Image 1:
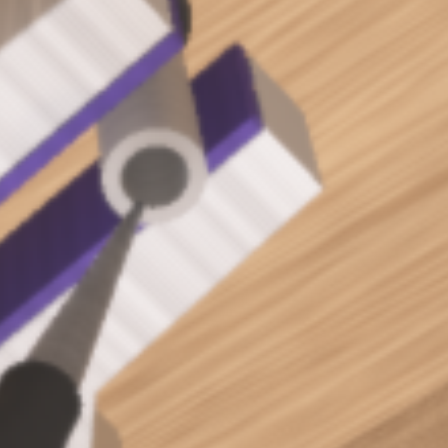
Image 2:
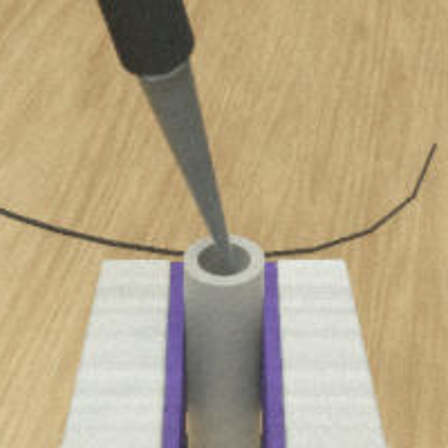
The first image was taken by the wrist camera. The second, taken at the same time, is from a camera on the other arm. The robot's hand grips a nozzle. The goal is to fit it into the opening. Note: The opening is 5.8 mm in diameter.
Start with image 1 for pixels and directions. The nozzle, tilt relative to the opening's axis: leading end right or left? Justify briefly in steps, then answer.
Leading end at (138, 206)
30 mm back along its center line: (41, 394)
If it were straight, that would be at (166, 402)
The difference has a component of 123.0 px left
At about 13.7 px/mm, that's 123.0 / 13.7 = 9.0 mm
Its tail end leans asin(9.0 / 30) = 17° that way, so its leading end points right
Answer: right

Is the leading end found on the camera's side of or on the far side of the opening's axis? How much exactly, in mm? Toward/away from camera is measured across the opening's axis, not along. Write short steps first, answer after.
Image 1: leading end at (138, 206), opening at (154, 177)
Image 2: leading end at (229, 264), opening at (224, 259)
Let g be the gap along the axis, d the offset away from image 1's camera, and s the offset to the right in image 1
s ≈ -1.7 mm
In image 1 it looks 2.1 mm out along the axis: 0.46 g + 0.89 d + 0.01 s = 2.1
In image 2 it looks -0.6 mm out along the axis: 0.78 g - 0.34 d + 0.53 s = -0.6
Solving: g = 1.2 mm, d = 1.8 mm
Answer: far side, 1.8 mm
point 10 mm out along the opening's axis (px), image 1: (163, 235)
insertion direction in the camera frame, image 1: [0.01, -0.60, 0.80]
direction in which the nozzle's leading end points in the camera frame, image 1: [0.32, -0.58, 0.75]
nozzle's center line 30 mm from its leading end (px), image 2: (158, 54)
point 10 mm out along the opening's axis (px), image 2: (224, 182)
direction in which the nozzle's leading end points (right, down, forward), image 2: [0.21, 0.55, 0.81]
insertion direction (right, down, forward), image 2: [0.00, 0.73, 0.68]
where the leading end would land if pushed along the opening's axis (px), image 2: (229, 273)
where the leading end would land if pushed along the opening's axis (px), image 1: (137, 200)
